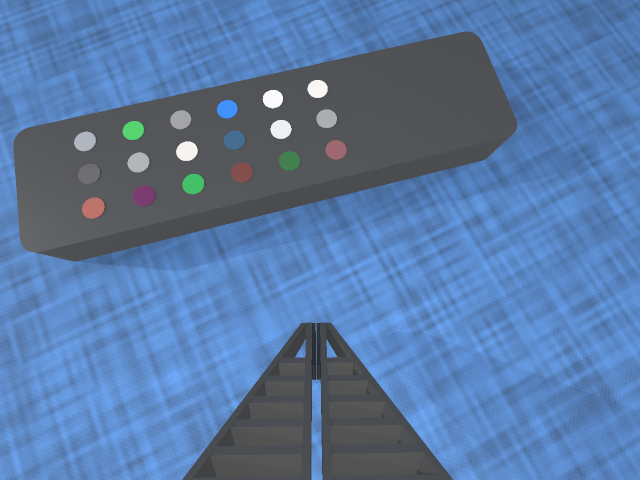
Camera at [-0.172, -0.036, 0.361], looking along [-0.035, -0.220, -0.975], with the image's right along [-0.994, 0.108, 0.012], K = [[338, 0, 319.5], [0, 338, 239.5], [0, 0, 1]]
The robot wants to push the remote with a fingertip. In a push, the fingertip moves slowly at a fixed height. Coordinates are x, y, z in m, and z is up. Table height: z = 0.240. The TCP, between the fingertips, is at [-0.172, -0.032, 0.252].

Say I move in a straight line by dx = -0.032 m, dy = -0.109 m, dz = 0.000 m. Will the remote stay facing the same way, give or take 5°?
No.
